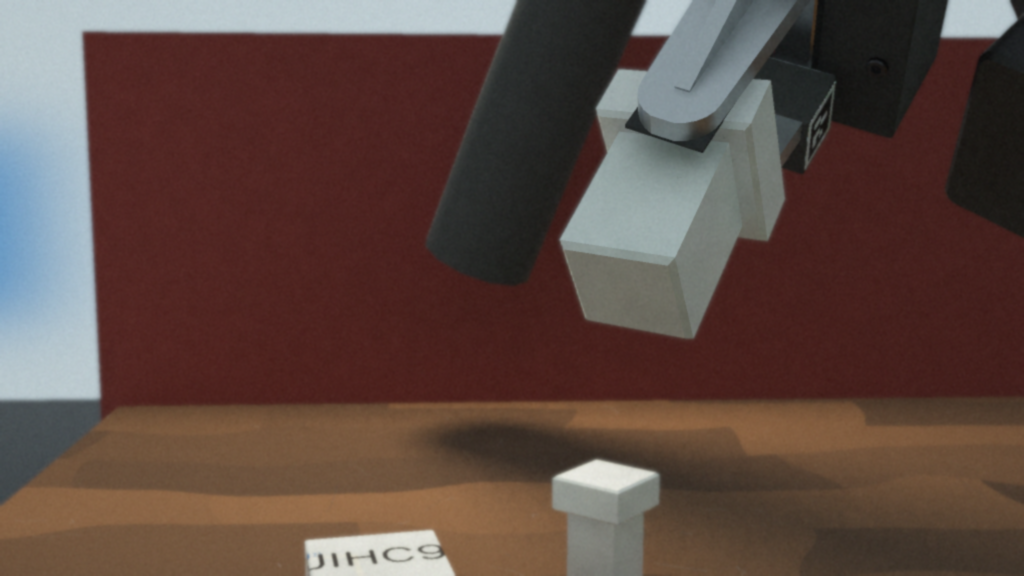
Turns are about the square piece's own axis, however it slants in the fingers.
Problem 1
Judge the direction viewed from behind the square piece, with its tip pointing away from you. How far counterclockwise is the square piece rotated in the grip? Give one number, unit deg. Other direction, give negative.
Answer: -9.0
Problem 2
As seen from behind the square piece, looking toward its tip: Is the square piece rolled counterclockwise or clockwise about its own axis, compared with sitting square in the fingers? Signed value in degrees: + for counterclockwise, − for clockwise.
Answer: -9.0
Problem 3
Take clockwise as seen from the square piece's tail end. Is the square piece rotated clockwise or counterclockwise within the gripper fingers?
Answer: Clockwise
